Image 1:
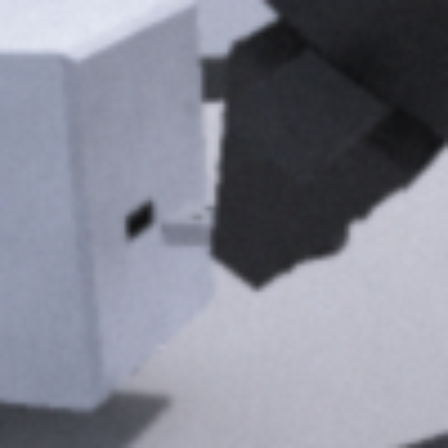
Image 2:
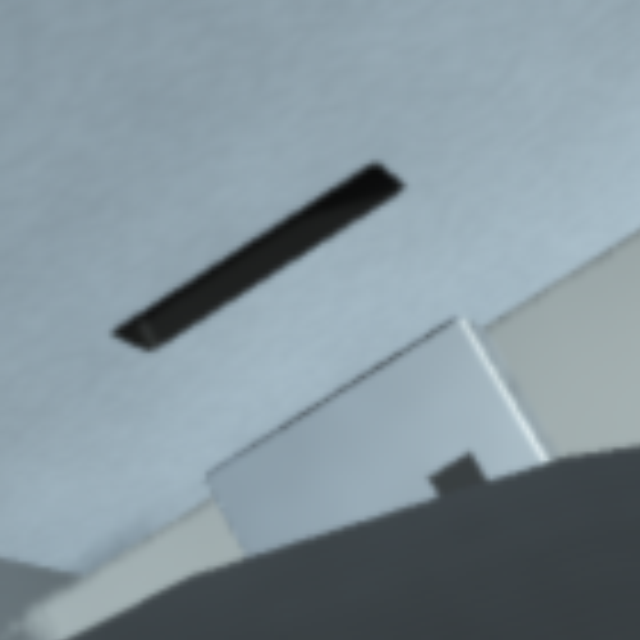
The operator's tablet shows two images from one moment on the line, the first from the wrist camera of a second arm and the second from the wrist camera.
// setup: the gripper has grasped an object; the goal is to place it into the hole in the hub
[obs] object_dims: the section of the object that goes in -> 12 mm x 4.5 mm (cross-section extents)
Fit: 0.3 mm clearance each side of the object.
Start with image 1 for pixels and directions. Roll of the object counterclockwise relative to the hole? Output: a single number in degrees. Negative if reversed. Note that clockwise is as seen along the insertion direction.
0

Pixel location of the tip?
(174, 223)

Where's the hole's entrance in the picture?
(140, 220)

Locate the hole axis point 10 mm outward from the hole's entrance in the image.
(191, 223)

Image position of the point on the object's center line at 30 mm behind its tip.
(333, 232)

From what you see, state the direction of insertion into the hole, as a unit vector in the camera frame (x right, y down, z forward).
[-0.94, -0.08, 0.33]

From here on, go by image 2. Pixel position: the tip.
(344, 401)

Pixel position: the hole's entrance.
(259, 260)

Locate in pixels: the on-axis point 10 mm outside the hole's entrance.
(380, 473)

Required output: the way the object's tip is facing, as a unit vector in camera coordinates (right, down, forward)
[-0.46, -0.84, 0.29]

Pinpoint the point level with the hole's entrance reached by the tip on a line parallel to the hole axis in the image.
(264, 259)

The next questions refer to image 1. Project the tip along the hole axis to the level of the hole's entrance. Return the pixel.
(140, 221)
